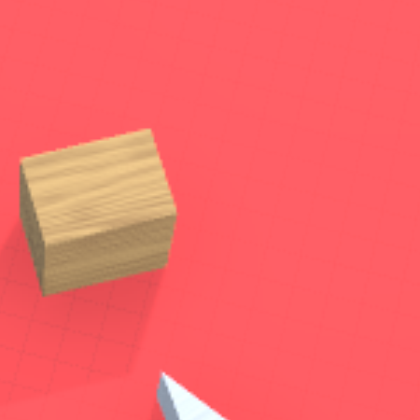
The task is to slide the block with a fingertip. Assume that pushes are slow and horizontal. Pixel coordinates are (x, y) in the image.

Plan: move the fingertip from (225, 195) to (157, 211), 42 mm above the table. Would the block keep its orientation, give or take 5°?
No
